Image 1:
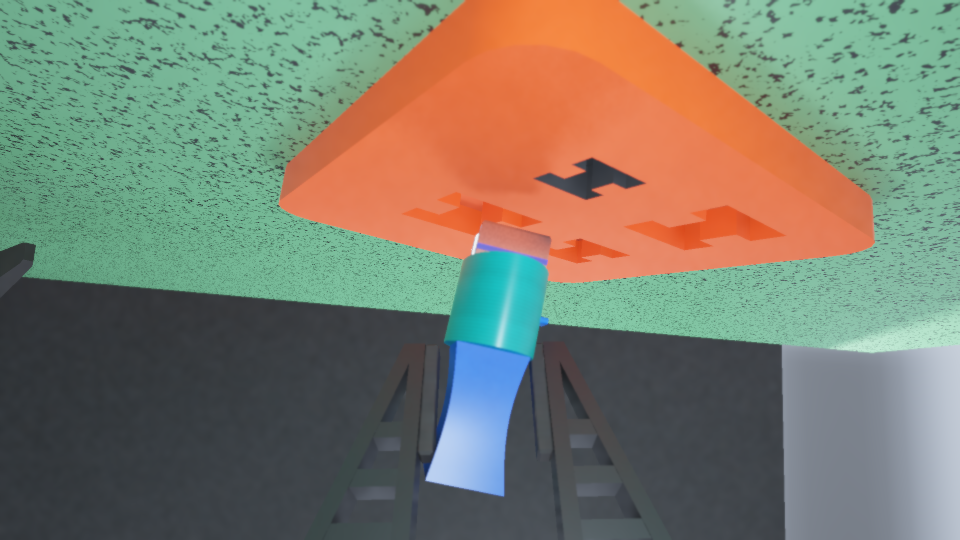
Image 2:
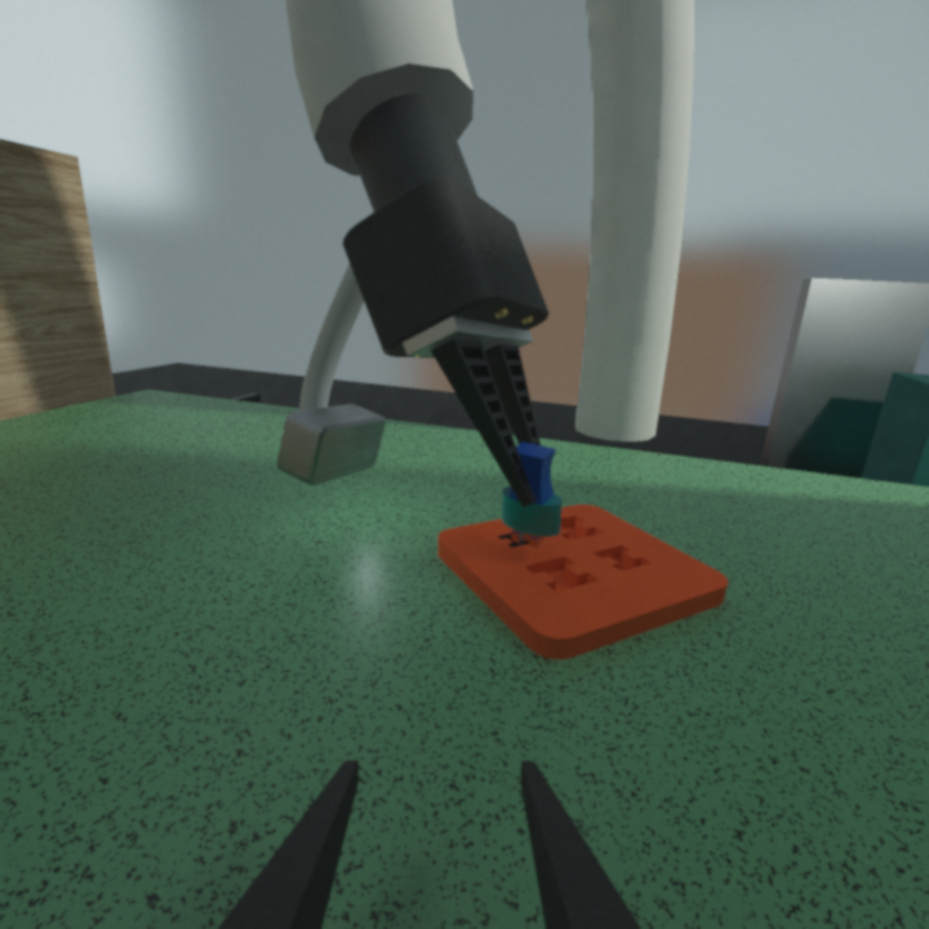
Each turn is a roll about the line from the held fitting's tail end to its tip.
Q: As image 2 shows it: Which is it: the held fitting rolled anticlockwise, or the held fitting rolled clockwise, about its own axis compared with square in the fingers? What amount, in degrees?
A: 8 deg clockwise
